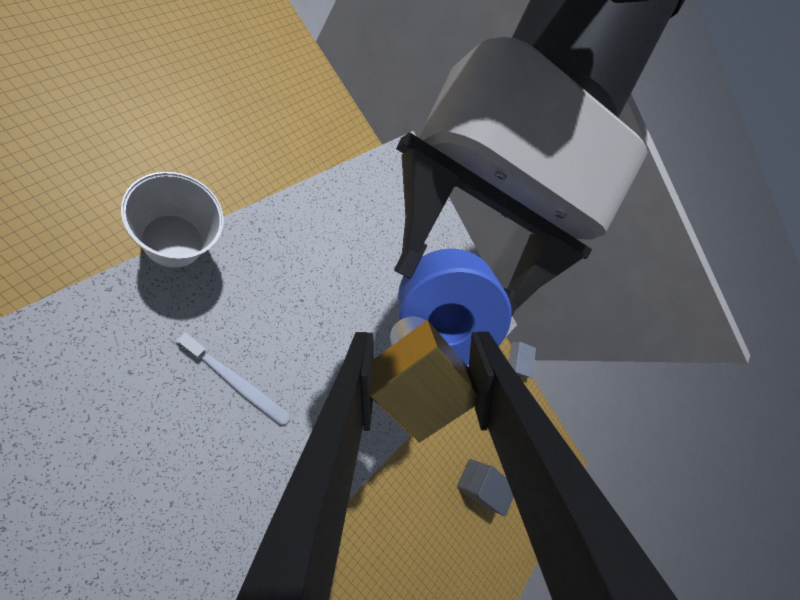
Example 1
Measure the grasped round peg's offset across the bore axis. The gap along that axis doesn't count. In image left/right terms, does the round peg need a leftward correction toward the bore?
No
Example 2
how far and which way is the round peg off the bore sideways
18 mm left
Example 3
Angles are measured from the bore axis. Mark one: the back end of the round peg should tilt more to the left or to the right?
left
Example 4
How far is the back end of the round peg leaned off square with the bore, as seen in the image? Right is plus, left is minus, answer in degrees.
5°
